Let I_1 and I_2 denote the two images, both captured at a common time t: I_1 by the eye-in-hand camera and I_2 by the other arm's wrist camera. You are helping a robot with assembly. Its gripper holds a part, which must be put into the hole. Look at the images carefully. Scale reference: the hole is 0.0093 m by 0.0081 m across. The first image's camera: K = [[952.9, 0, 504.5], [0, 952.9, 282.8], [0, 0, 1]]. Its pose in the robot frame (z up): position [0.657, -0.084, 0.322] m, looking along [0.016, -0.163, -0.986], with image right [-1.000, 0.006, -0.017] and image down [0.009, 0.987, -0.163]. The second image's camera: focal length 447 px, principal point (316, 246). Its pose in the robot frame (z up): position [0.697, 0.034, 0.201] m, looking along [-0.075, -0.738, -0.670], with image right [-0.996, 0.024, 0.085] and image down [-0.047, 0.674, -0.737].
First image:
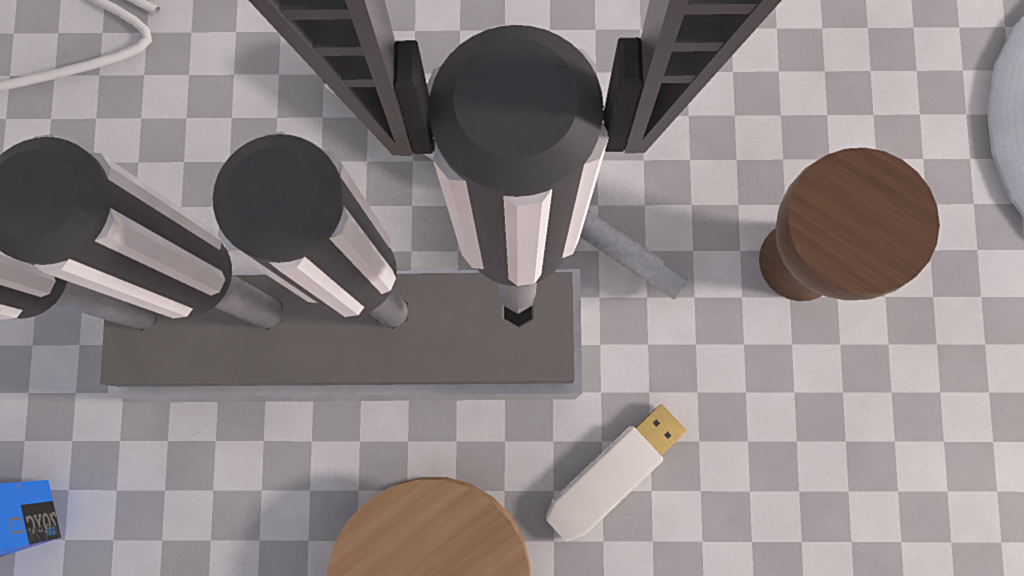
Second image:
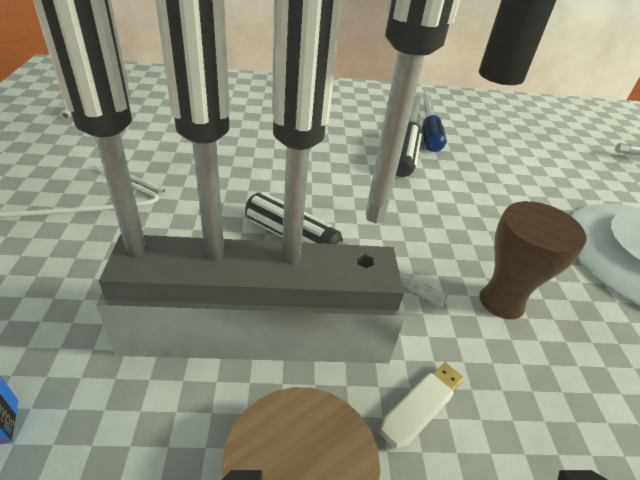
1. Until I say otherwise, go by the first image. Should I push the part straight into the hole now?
Yes. It's lined up and straight, so guide it straight in.
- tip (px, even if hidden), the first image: (517, 296)
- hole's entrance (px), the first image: (518, 310)
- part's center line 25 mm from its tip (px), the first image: (517, 280)
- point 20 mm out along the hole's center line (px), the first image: (517, 300)
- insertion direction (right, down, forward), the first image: [0.02, 0.16, 0.99]
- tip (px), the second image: (374, 218)
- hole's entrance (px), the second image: (365, 260)
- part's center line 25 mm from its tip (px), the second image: (385, 170)
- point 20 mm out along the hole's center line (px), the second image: (372, 229)
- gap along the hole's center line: 26 mm
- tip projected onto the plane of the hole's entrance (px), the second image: (365, 260)
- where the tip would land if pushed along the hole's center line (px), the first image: (518, 310)
